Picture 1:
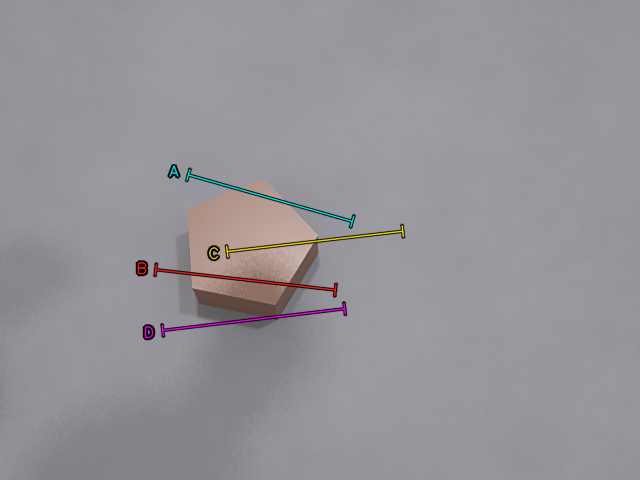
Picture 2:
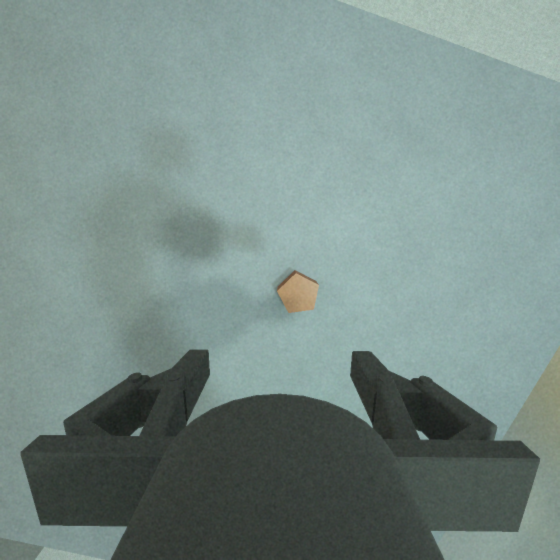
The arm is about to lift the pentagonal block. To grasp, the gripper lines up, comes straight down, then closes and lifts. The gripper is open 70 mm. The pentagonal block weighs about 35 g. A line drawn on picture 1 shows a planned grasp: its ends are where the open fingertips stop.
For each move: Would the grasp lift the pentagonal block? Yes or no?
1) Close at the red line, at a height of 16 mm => Yes
